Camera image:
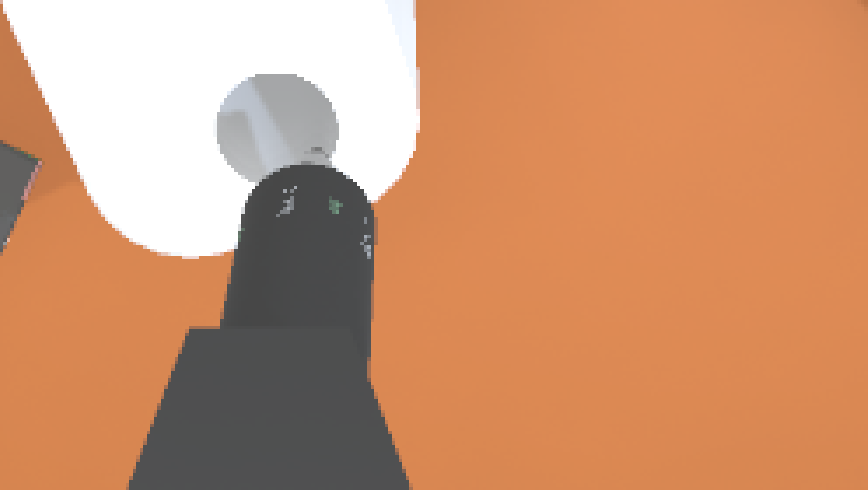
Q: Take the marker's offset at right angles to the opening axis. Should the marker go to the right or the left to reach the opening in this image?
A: The left
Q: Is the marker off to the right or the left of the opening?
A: It's off to the right.
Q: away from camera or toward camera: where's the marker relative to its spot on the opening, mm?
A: toward camera, 0.6 mm
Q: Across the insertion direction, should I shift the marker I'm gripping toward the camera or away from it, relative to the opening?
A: I should shift it away from the camera.
